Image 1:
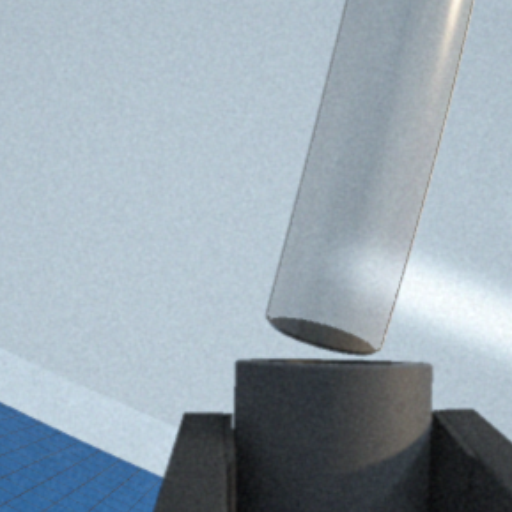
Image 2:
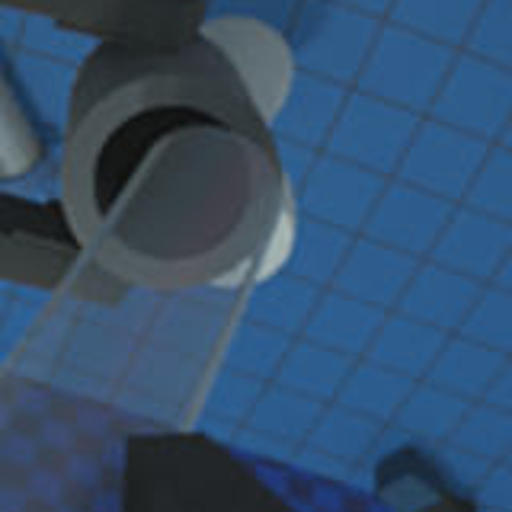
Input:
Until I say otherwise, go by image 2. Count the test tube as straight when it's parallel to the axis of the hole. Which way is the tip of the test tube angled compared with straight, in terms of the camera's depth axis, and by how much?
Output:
Toward the camera, 5°

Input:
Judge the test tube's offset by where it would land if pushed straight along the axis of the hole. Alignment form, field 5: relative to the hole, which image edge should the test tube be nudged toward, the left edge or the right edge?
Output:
Left edge

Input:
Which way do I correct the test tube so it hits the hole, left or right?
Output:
left

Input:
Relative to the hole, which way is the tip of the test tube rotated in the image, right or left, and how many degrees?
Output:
Right, 19 degrees

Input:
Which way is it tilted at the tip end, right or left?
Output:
right

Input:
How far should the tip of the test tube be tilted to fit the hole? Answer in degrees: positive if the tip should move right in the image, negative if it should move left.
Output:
-19°
